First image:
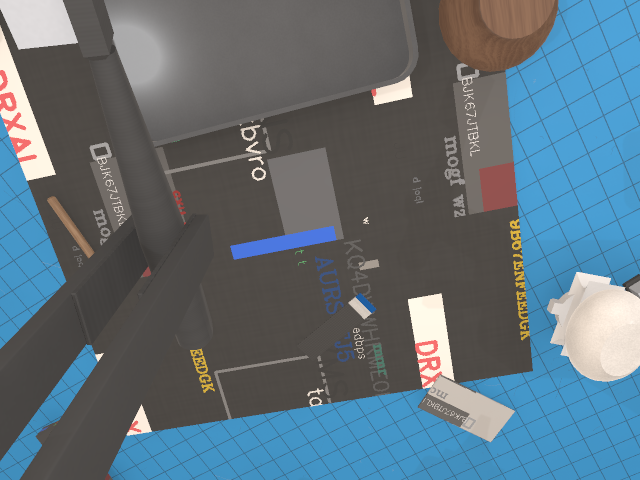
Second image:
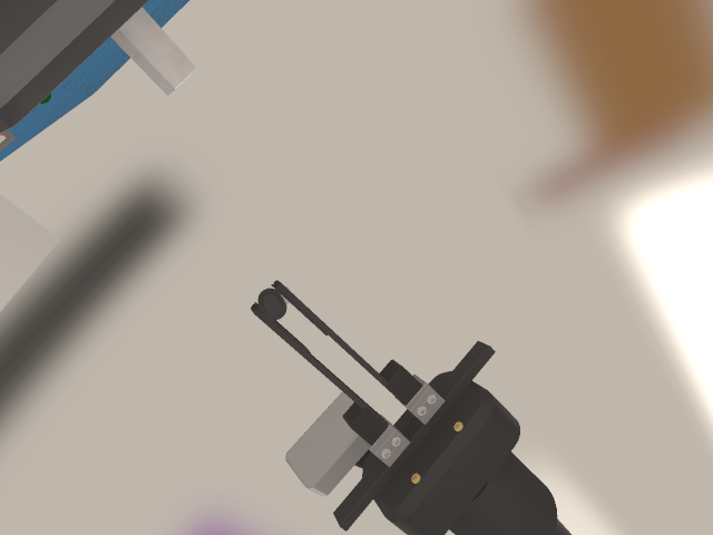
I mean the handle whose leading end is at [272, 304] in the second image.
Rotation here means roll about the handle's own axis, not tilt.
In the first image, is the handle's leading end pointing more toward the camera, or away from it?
away

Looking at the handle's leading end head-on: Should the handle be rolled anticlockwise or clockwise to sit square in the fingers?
anticlockwise
